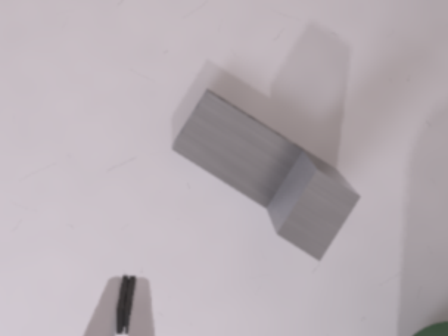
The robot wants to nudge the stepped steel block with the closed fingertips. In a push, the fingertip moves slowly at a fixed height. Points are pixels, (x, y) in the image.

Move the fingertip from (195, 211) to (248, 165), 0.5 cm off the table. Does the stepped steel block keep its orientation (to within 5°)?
No.
